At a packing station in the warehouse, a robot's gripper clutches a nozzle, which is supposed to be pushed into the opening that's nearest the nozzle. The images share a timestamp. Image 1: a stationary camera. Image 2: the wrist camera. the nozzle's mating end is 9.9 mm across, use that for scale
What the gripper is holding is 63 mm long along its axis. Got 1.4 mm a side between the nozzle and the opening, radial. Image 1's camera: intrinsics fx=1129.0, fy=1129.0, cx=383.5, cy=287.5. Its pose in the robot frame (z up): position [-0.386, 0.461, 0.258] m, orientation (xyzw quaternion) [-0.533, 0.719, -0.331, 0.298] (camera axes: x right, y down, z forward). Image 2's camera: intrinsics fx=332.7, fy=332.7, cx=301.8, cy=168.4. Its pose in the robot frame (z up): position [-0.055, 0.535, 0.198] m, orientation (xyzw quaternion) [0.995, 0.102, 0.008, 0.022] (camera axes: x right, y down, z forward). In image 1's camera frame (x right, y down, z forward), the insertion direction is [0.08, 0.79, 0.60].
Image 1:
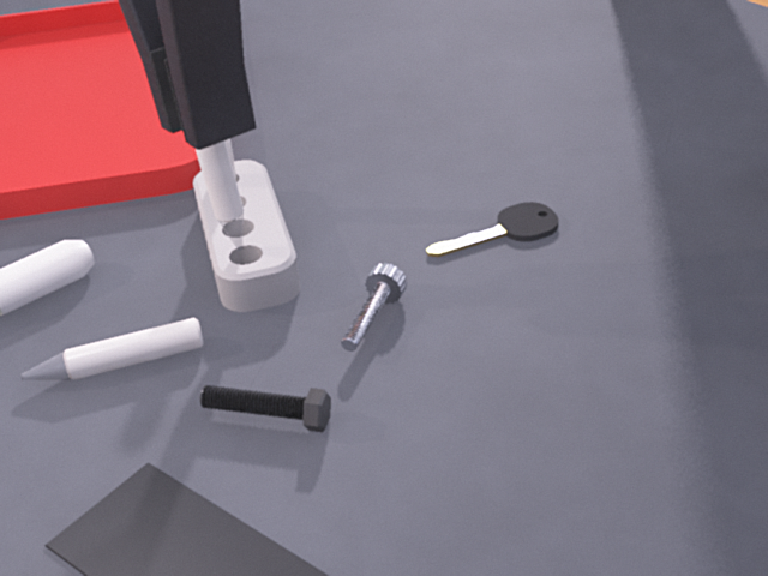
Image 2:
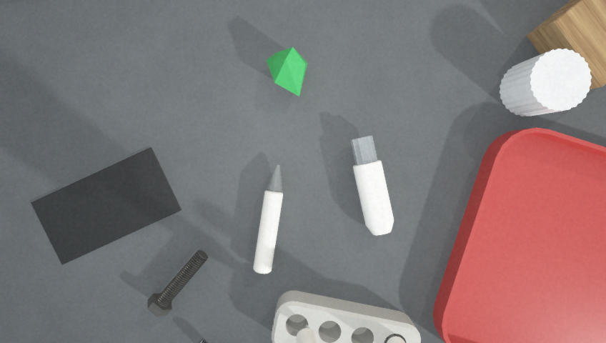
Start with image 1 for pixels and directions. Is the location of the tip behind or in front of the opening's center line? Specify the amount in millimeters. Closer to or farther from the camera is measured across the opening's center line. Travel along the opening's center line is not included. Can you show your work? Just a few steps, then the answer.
Image 1: tip at [240, 249], opening at [245, 254]
Image 2: tip at [304, 324], opening at [296, 325]
Let g be the gap along the axis, d the offset away from image 1's camera, and s the offset to the right in image 1
s ≈ -1.7 mm
In image 1 it looks 2.3 mm out along the axis: 0.82 g + 0.57 d = 2.3
In image 2 it looks 4.0 mm across the axis (right is positive): 0.97 d - 0.24 s = 4.0
Solving: g = 0.2 mm, d = 3.7 mm
Answer: behind, 3.7 mm
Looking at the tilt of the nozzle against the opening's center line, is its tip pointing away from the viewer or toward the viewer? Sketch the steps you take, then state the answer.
If it were straight, the nozzle would be seen about 56° from end-on
It's seen about 58° from end-on
Its back end leans 58 - 56 = 2° away from the viewer, so its tip points toward the viewer
Answer: toward
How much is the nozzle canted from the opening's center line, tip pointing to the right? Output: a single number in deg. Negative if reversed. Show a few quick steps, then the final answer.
Tip at [240, 249]
30 mm back along its center line: [220, 181]
If it were straight, that would be at [227, 181]
The difference has a component of 6.5 px to the left
At about 2.8 px/mm, that's 6.5 / 2.8 = 2.3 mm
Its back end leans asin(2.3 / 30) = 4° that way, so its tip points to the right
Answer: +4
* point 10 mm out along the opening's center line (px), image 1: [241, 232]
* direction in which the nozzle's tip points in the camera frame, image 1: [0.16, 0.80, 0.58]
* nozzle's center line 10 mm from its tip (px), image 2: [305, 332]
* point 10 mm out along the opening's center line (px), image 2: [296, 335]
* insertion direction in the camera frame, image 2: [-0.01, -0.05, 1.00]
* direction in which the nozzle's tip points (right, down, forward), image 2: [-0.07, 0.02, 1.00]
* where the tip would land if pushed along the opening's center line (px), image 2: [304, 324]
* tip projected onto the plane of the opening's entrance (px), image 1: [240, 250]
